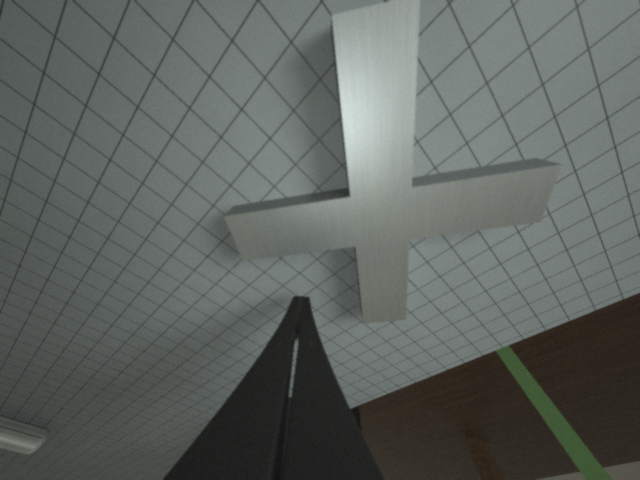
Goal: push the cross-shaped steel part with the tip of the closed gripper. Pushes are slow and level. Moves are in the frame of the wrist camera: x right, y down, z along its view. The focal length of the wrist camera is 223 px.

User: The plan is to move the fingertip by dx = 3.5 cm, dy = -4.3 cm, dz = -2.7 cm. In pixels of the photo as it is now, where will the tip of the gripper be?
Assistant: (372, 221)

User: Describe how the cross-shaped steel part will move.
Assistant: It slides along with almost no turn.

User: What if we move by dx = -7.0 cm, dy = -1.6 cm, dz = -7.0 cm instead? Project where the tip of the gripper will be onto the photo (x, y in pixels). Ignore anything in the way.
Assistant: (20, 308)
